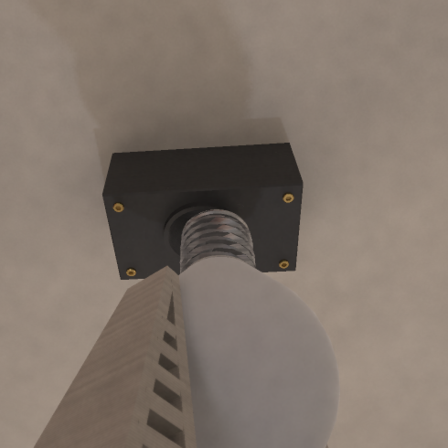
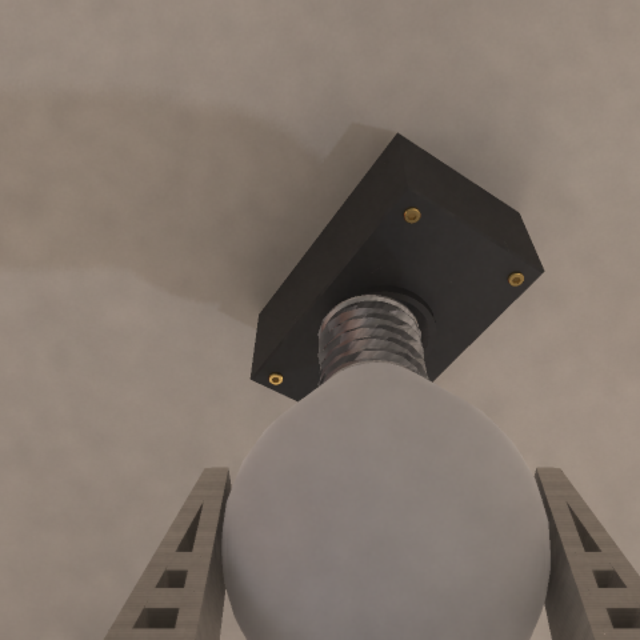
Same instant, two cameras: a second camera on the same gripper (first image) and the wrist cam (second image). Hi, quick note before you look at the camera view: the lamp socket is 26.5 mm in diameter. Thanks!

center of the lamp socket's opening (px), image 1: x=201, y=236
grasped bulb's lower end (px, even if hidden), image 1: x=215, y=235
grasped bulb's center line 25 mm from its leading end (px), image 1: x=219, y=284
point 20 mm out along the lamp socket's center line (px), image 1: x=202, y=272
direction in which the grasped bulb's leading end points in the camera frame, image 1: [-0.01, -0.60, 0.80]
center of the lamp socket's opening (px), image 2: x=381, y=336
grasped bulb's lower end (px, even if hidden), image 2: x=369, y=333
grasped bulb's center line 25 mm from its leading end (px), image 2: x=374, y=403
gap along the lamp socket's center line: 9.8 mm
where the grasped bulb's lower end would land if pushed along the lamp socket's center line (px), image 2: x=367, y=309
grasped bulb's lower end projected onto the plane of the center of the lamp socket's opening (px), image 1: x=214, y=219
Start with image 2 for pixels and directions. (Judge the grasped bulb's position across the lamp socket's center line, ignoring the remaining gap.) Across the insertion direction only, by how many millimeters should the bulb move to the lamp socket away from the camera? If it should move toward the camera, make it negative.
+9.5 mm
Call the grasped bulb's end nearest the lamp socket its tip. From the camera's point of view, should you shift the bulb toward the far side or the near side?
The far side
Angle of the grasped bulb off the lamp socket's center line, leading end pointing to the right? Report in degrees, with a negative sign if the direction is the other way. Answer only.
0
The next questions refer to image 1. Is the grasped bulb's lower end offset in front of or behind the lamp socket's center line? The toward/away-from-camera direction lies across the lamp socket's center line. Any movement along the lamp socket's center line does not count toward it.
in front
